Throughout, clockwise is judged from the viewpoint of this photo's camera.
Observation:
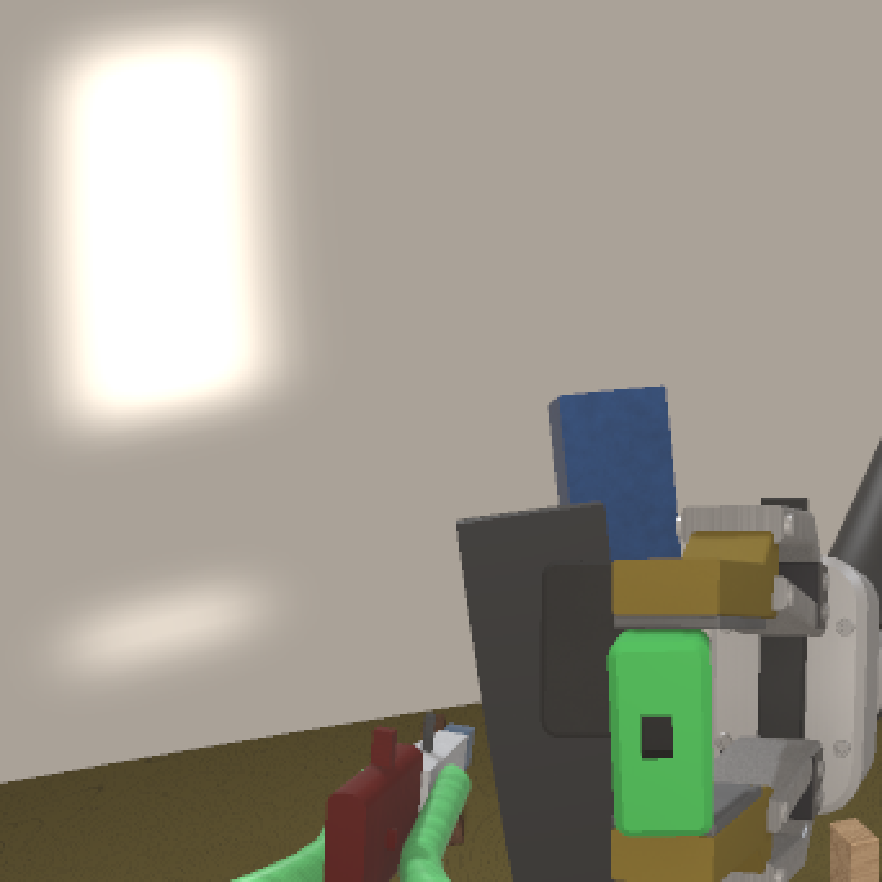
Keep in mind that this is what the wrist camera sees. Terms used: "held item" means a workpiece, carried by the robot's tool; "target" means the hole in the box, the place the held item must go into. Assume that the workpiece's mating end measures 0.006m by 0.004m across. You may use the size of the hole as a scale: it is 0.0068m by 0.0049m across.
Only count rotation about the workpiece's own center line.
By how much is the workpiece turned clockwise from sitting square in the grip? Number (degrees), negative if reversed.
10
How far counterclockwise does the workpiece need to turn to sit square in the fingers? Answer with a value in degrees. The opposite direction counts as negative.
10
